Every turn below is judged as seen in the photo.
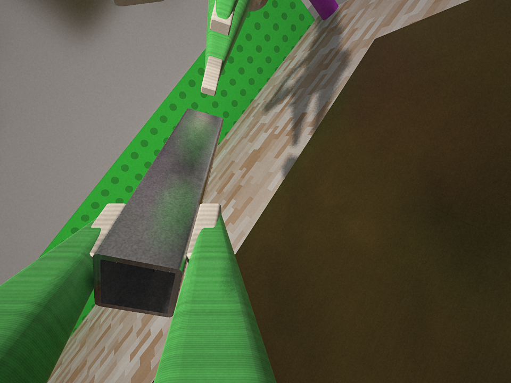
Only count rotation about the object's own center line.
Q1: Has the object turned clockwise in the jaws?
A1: yes
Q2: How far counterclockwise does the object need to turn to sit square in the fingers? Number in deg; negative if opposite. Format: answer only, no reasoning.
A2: +16
